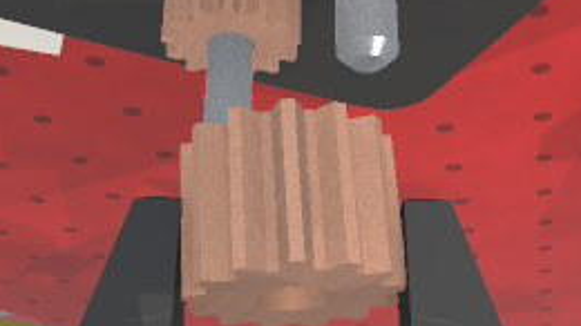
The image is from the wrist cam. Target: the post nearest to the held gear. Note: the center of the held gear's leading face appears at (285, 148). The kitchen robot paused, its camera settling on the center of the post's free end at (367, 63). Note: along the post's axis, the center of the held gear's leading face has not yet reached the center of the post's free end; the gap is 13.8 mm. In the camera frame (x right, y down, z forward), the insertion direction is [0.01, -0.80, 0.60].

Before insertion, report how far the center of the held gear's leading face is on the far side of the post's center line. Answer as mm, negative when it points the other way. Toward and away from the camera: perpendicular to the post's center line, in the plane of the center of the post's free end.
-3.2
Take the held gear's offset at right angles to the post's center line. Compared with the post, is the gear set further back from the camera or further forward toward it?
Further forward
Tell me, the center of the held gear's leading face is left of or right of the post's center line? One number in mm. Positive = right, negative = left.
-10.5
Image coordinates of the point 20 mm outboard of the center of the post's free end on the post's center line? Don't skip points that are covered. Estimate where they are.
(372, 204)
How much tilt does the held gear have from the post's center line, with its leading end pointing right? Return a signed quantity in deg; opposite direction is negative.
-4
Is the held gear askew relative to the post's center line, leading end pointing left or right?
left
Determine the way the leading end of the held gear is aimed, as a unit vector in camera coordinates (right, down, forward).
[-0.05, -0.80, 0.60]
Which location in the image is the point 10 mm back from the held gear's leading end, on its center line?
(290, 224)
